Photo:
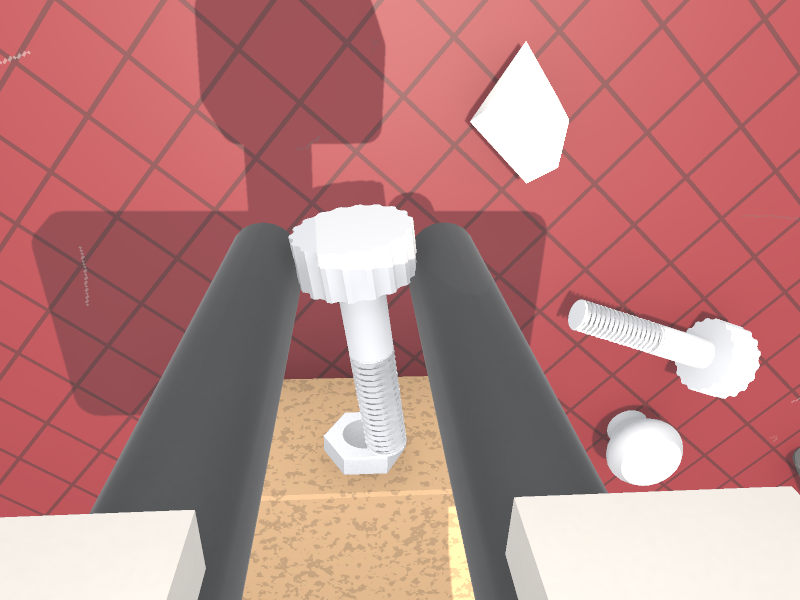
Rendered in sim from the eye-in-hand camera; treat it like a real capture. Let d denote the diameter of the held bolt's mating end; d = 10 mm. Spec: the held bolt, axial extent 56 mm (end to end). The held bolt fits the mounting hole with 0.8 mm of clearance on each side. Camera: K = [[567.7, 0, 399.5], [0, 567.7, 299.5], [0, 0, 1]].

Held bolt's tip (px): (386, 442)
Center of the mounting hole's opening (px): (364, 433)
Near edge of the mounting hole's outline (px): (364, 448)
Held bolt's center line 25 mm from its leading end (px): (372, 359)
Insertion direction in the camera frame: [-0.02, 0.89, 0.45]
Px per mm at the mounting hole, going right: 3.8
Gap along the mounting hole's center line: 5.2 mm
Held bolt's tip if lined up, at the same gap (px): (364, 417)
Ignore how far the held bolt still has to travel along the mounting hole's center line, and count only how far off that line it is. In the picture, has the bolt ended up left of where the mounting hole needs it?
No
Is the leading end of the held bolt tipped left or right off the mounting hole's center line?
Right
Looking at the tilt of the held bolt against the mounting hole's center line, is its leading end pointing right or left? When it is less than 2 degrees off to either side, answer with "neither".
Right
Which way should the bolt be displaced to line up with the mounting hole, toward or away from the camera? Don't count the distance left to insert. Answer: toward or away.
away
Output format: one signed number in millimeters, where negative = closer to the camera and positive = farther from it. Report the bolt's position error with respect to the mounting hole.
-9.9
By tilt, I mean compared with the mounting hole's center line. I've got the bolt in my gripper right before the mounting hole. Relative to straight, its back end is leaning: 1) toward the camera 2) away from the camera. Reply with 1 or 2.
1
